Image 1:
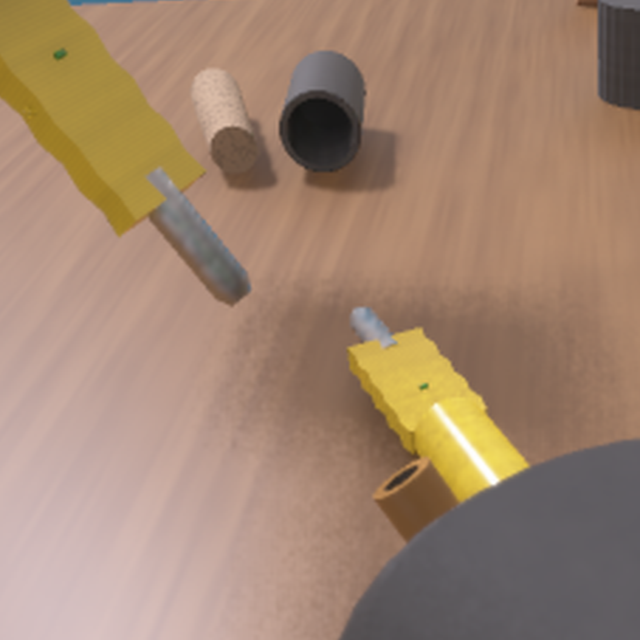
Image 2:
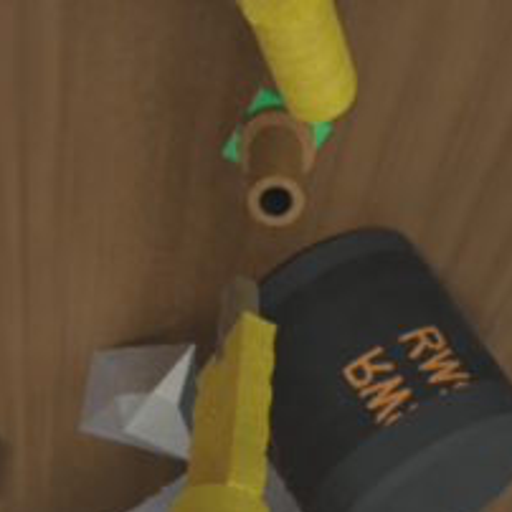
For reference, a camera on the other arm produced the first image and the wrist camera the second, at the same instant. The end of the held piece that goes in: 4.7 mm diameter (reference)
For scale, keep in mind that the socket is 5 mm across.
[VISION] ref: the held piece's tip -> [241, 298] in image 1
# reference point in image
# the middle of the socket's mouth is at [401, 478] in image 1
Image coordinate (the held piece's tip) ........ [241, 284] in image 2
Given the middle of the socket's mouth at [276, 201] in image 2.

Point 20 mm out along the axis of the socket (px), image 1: [296, 335]
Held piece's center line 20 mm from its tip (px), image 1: [117, 147]
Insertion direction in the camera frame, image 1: [0.55, 0.77, 0.32]
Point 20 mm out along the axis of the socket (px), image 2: [276, 286]
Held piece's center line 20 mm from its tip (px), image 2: [231, 394]
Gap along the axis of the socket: 2.6 cm
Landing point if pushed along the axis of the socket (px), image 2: [245, 169]
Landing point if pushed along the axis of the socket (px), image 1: [377, 481]
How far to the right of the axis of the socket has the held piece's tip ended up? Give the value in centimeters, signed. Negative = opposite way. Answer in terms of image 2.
-0.4
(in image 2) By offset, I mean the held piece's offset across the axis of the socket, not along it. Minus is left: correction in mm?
4 mm
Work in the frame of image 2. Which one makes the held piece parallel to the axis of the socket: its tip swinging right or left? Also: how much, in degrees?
2 deg left
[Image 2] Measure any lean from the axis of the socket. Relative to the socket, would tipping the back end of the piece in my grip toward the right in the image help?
Yes
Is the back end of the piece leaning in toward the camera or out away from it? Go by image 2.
away
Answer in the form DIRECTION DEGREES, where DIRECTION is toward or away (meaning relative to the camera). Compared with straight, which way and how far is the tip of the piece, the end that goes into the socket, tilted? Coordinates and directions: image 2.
toward 2
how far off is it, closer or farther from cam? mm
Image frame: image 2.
closer, 5 mm
